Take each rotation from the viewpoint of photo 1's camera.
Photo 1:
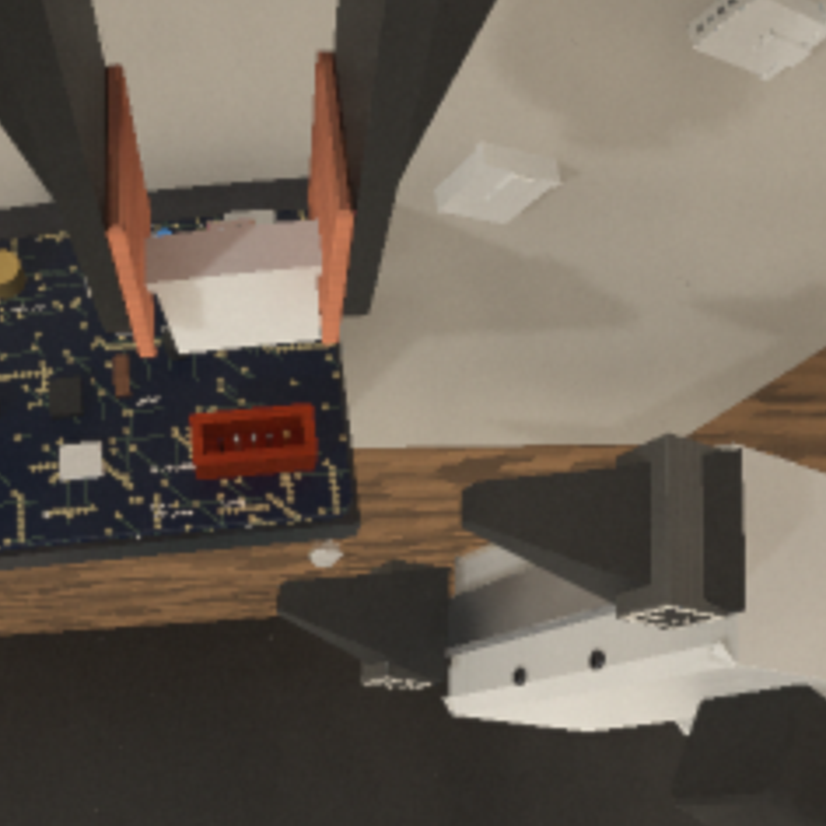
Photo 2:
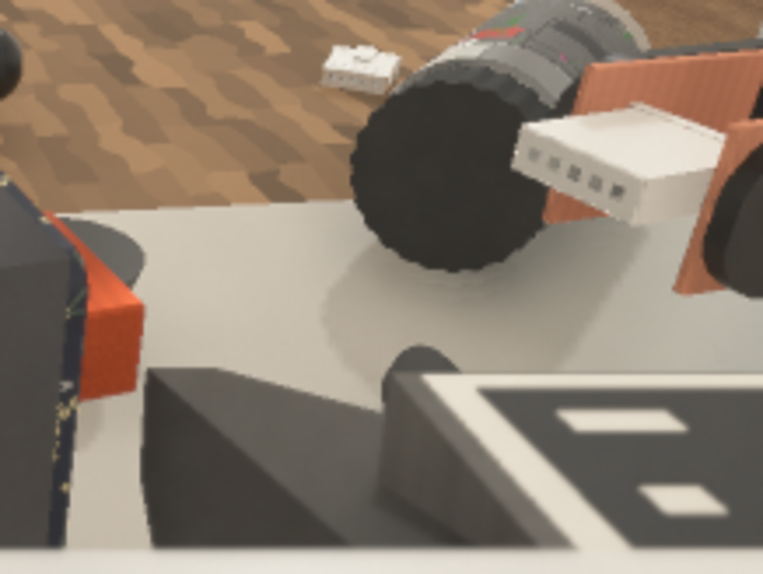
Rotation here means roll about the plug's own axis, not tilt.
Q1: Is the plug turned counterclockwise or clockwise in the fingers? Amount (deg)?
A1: 0 degrees
